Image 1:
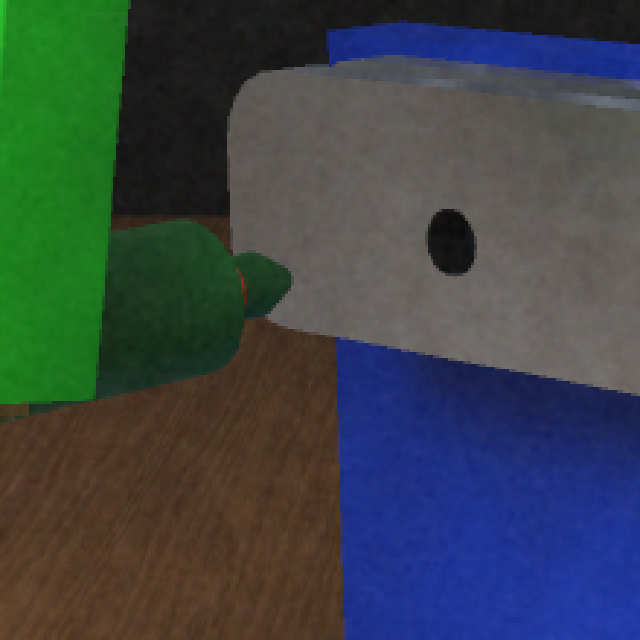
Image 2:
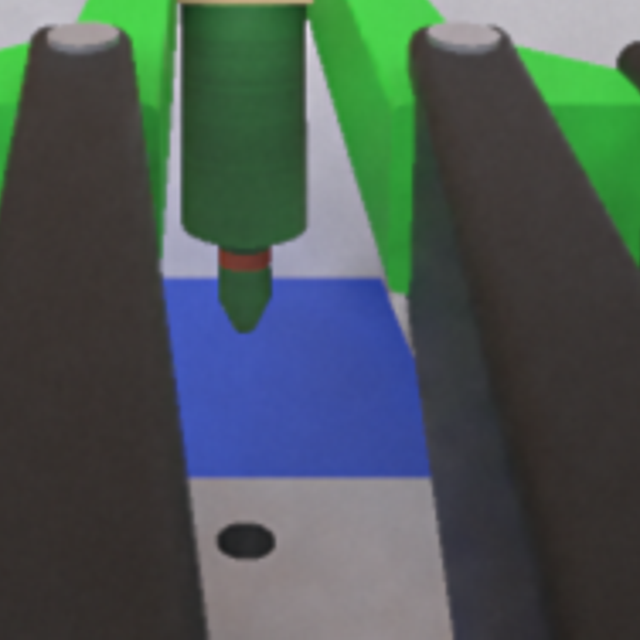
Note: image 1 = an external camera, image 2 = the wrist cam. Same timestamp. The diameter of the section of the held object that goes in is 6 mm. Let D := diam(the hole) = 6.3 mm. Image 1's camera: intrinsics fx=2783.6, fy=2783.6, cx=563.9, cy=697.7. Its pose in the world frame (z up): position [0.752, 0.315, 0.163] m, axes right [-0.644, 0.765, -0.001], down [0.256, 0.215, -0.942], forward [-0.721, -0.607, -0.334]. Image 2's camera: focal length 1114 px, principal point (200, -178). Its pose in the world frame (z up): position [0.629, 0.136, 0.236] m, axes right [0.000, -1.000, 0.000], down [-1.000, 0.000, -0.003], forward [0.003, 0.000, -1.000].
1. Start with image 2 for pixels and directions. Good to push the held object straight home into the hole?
Yes. It's lined up and straight, so guide it straight in.
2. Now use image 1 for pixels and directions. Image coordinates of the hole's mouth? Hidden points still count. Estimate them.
(451, 243)
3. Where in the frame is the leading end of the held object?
(282, 278)
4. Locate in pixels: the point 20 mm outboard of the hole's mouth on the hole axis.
(306, 272)
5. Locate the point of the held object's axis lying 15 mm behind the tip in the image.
(160, 303)
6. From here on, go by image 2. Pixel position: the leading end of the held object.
(244, 328)
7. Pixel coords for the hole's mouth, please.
(245, 540)
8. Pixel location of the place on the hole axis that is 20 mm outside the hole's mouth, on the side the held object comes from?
(245, 358)
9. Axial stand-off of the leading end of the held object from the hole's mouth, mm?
23.2 mm
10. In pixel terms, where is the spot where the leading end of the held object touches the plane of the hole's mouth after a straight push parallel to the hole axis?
(244, 540)
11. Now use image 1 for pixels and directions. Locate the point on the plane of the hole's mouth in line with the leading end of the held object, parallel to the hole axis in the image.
(452, 243)
